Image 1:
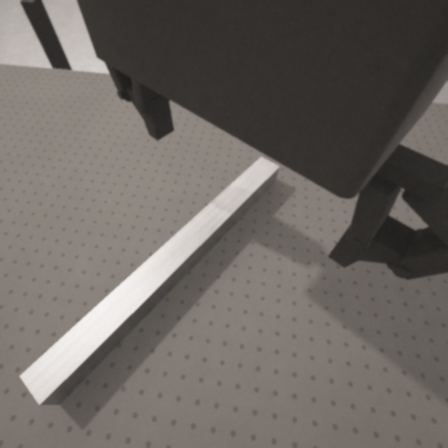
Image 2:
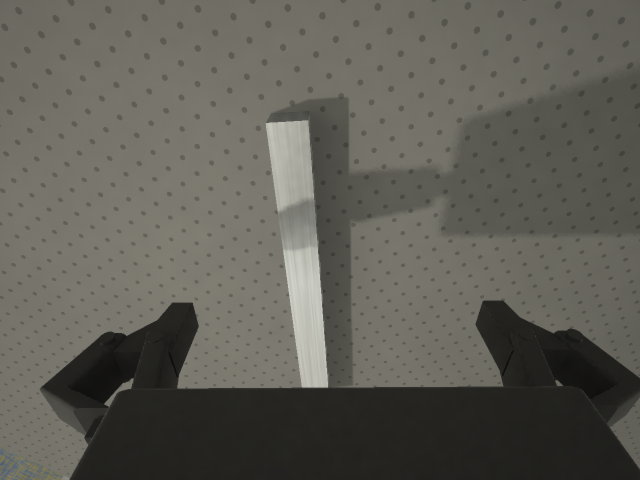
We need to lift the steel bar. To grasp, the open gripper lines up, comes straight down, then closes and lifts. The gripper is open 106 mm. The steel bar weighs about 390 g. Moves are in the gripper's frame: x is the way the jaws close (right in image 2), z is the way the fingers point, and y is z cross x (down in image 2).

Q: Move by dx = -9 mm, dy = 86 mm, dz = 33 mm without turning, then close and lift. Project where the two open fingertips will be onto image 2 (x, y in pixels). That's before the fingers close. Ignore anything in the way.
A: (226, 383) and (407, 382)

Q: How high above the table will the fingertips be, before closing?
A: 22 mm

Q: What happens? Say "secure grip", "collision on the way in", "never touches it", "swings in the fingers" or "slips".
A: never touches it

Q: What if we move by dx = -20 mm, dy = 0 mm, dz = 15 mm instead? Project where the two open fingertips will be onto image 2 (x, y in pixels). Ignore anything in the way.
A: (159, 289) and (416, 287)

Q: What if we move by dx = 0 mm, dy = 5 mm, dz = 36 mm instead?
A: (221, 268) and (446, 267)

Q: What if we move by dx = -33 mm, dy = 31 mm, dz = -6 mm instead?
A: (124, 381) and (384, 380)

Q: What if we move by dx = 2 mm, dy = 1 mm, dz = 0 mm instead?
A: (203, 317) and (484, 315)

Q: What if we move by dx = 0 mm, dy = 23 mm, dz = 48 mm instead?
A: (231, 282) and (433, 281)

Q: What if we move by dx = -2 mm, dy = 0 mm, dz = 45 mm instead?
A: (219, 249) and (438, 247)

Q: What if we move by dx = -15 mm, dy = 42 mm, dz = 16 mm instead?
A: (191, 356) and (412, 354)
